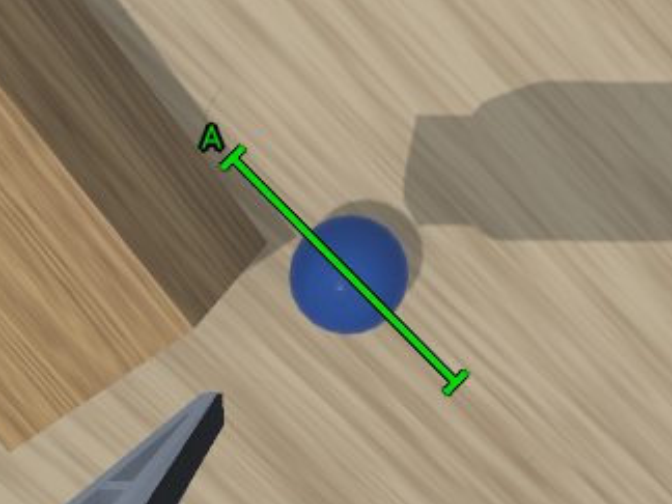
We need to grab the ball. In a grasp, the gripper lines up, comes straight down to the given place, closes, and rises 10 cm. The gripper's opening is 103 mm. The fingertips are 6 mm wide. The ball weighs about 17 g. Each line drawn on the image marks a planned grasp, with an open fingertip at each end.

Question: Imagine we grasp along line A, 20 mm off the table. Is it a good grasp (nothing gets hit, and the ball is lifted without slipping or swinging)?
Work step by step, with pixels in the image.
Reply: Open fingertips: (232, 157) and (455, 382)
Way in: clear.
The fingers overlap it by 18 mm from their tips.
Width at the pads: 37 mm
Once gripped, the pads press on it about 10° from head-on.
Weight: about 17 g
Center of mass: (349, 274), 0 mm horizontally from the middle of where it's gripped
The pads can hold that.
Answer: Yes
